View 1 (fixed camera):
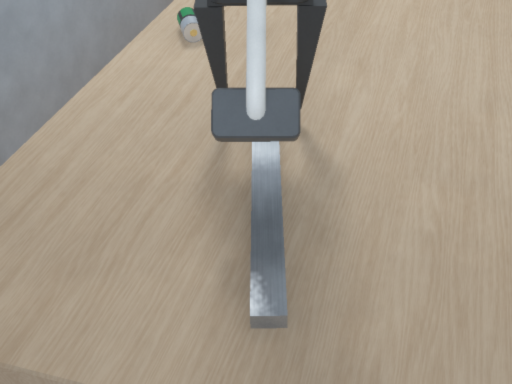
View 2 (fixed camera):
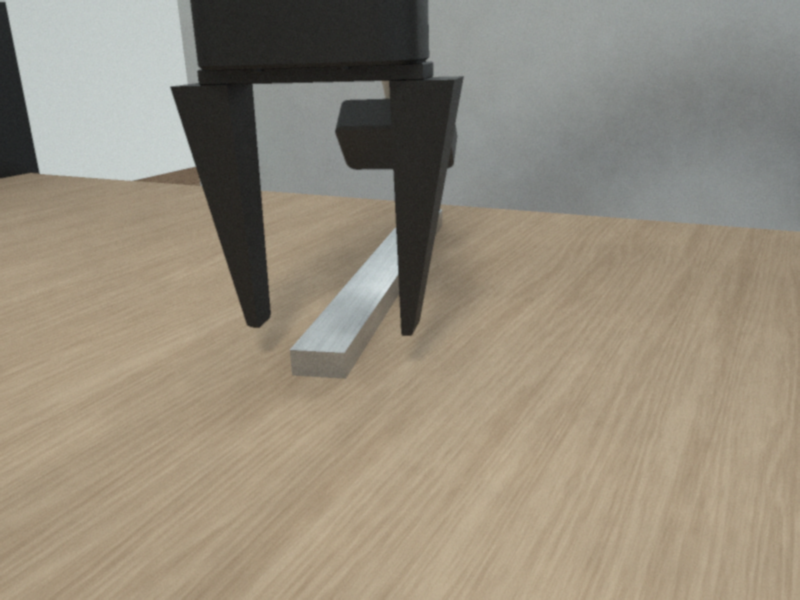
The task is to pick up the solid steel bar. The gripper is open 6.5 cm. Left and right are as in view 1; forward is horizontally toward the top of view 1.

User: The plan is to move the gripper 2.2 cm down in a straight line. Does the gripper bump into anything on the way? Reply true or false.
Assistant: true
